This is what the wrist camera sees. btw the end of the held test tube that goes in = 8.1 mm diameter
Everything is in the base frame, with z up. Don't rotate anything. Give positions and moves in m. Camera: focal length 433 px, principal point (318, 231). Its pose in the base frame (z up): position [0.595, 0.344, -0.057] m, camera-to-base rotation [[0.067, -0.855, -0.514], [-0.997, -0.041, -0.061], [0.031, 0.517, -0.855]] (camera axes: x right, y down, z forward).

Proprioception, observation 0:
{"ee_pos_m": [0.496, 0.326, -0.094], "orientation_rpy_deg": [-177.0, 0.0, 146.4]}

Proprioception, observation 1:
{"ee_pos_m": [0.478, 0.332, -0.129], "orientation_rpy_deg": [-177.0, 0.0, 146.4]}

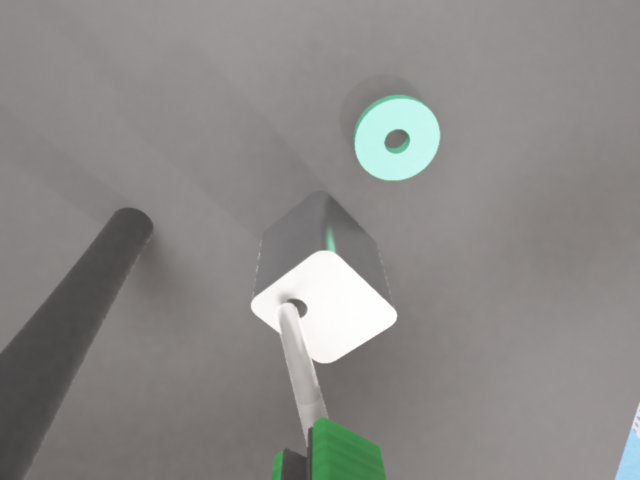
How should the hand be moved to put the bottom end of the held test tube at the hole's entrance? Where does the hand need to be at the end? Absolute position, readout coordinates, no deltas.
[0.476, 0.329, -0.132]
